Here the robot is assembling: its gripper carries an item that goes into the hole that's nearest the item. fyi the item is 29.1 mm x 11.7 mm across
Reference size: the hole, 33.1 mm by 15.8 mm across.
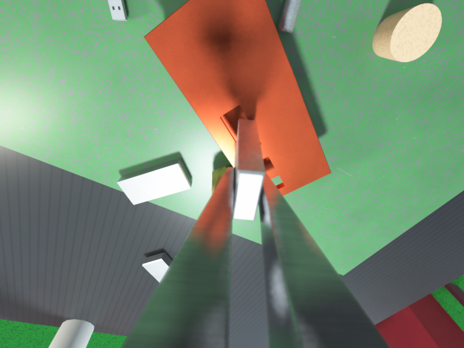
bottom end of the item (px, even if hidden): (244, 139)
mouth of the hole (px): (241, 131)
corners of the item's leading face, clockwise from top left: (240, 120), (254, 121), (248, 155), (236, 154)
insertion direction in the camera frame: [-0.05, -0.54, 0.84]
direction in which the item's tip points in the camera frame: [0.03, -0.58, 0.81]
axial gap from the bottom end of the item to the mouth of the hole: 3.3 mm
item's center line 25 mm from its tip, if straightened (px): (249, 154)
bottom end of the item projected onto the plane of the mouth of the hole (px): (244, 137)

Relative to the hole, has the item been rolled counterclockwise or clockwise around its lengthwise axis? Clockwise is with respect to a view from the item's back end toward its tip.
clockwise

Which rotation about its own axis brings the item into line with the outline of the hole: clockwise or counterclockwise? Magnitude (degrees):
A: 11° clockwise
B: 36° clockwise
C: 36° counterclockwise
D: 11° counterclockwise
C

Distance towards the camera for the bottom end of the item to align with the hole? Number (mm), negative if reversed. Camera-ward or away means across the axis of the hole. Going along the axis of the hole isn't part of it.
5.1

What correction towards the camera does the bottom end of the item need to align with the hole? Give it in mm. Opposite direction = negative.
5.1

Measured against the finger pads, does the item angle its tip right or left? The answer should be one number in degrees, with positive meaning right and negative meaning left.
0

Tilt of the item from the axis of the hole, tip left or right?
right

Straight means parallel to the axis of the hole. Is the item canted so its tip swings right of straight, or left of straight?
Right

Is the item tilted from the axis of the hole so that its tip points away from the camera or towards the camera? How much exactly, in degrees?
2° towards

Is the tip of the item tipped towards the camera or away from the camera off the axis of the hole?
towards
